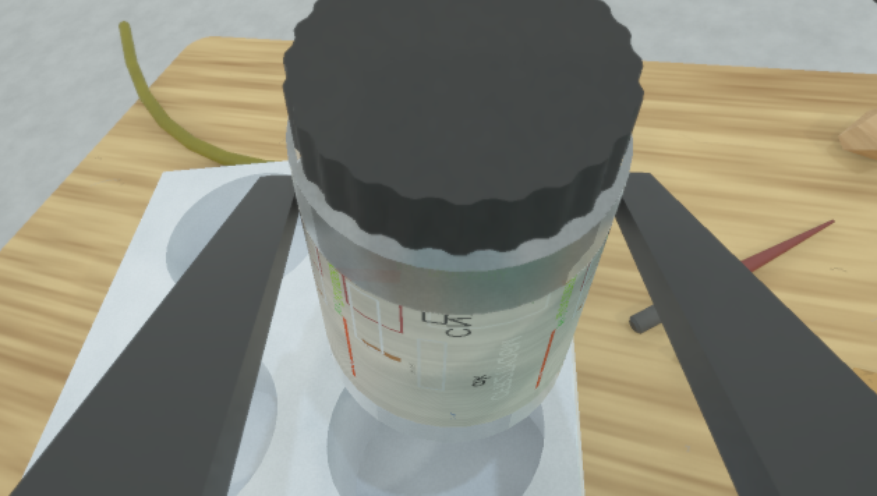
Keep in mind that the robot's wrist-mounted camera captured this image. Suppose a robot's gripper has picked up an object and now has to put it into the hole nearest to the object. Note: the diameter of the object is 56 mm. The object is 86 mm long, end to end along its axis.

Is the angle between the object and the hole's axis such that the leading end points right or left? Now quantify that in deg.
Left, 9°

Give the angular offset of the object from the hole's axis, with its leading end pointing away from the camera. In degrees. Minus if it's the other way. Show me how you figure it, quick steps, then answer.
Leading end at [446, 326]
50 mm back along its center line: [453, 202]
If it were straight, that would be at [401, 181]
The difference has a component of 33.0 px towards the camera
At about 3.75 px/mm, that's 33.0 / 3.75 = 8.8 mm
Its top leans asin(8.8 / 50) = 10° that way, so its leading end points away from the camera
=> 10

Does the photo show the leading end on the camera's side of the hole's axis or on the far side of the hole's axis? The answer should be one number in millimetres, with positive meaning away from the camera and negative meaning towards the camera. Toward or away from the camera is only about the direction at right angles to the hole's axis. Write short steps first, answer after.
Leading end at [446, 326], hole at [433, 427]
Gap along the axis ≈ 33.4 mm
Pushed straight in, it lands at [468, 396]
Its miss has a component of 16.7 px away from the camera
Scale that way ≈ 3.47 px/mm
Offset = 16.7 / 3.47 = 4.8 mm
=> 4.8
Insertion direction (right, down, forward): [0.21, 0.71, 0.67]
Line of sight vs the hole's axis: 29°
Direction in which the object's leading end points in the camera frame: [0.02, 0.63, 0.78]
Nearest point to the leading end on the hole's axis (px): [406, 359]
